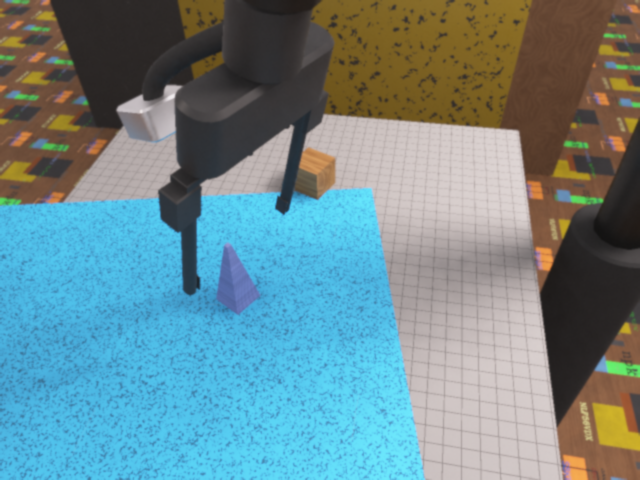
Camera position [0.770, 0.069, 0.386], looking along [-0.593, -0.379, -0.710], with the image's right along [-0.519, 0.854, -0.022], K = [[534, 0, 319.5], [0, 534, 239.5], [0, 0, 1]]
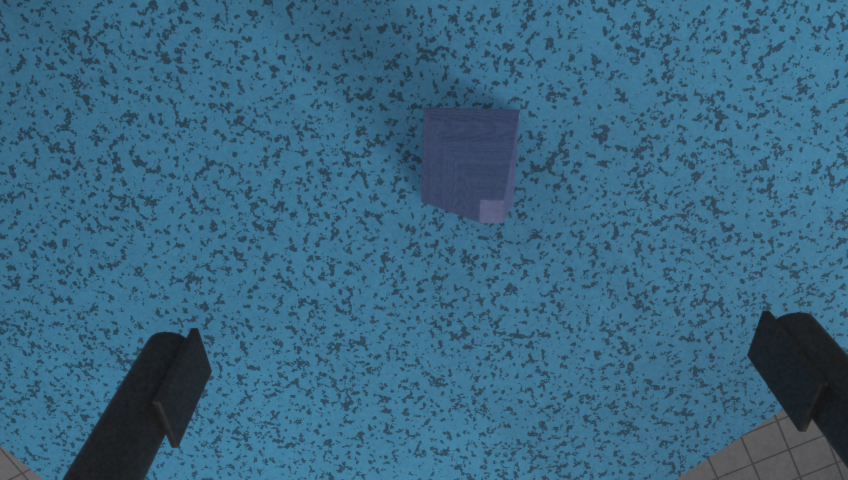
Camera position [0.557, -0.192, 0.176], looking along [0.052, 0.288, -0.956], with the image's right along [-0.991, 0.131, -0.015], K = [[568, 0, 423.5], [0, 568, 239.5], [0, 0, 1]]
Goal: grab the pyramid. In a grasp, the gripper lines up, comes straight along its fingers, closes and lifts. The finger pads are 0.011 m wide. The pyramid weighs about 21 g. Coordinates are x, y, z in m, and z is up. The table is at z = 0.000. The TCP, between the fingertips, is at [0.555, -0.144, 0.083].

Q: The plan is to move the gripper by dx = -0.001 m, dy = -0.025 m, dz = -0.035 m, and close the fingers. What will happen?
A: It's held firmly, and lifts cleanly.
